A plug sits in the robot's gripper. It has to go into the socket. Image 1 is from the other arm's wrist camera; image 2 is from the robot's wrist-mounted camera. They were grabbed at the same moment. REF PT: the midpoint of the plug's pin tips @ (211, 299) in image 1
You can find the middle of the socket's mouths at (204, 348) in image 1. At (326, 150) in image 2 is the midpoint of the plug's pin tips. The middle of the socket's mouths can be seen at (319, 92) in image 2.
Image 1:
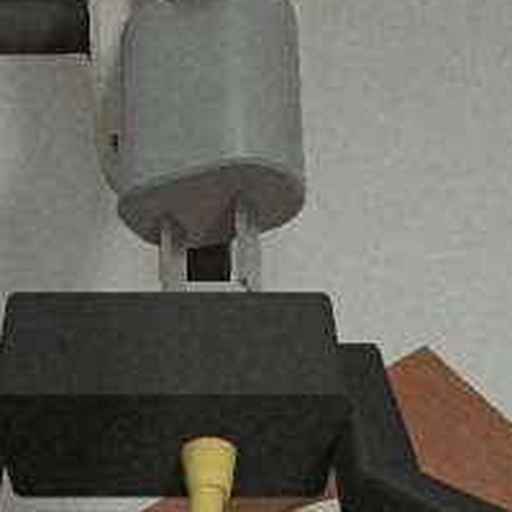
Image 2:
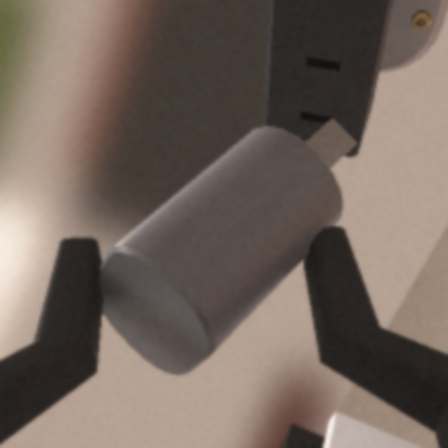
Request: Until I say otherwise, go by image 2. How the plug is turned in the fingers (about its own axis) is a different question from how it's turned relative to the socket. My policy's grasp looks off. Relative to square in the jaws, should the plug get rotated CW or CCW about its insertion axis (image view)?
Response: CCW
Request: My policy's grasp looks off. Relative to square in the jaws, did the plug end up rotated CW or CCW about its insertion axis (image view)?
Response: CW
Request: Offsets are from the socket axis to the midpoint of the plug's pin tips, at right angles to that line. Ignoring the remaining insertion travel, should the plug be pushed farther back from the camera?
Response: No.
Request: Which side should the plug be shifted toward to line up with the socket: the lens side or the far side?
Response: the lens side
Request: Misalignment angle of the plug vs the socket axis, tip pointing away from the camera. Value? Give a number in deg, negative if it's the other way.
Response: -4
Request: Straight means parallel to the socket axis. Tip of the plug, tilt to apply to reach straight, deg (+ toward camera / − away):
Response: -4°
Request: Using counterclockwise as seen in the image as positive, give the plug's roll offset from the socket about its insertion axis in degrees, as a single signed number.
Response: -27
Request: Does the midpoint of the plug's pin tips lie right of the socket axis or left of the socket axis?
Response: right
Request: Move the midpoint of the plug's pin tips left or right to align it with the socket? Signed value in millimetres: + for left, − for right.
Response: 5.2
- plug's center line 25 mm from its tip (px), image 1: (209, 158)
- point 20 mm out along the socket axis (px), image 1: (200, 252)
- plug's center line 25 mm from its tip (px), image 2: (246, 225)
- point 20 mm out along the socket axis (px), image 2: (295, 154)
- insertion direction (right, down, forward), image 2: [0.31, -0.76, 0.58]
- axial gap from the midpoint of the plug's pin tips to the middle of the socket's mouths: 15.2 mm
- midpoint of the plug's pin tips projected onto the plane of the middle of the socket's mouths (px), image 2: (342, 103)
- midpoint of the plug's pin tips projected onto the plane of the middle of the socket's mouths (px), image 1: (214, 373)
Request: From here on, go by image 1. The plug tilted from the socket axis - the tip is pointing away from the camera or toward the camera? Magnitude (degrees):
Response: 21 deg away
